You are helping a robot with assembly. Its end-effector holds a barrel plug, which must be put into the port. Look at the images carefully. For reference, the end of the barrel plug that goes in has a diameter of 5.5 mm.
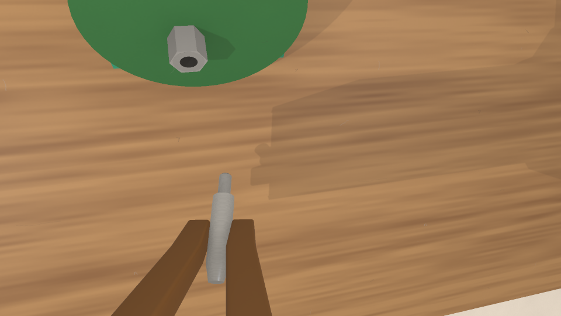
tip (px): (225, 174)
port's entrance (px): (188, 62)
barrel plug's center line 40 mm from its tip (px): (217, 265)
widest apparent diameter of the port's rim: 18 px
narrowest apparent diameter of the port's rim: 11 px
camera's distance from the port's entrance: 12.7 cm
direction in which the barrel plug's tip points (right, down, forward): [-0.01, -0.85, 0.53]

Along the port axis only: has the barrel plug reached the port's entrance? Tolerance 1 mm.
no
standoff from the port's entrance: 29 mm
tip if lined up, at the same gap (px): (197, 134)
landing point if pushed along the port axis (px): (217, 118)

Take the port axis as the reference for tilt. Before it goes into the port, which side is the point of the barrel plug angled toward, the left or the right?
It's angled toward the right.

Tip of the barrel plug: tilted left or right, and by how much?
Right by 12°

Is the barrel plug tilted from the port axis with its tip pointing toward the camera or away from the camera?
away

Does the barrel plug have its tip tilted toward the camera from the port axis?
no

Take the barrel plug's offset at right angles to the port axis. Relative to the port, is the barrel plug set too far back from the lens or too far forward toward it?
Too far back from the lens, 44 mm.

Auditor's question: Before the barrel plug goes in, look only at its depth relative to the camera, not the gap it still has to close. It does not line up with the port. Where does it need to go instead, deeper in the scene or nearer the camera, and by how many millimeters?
Nearer the camera, 44 mm
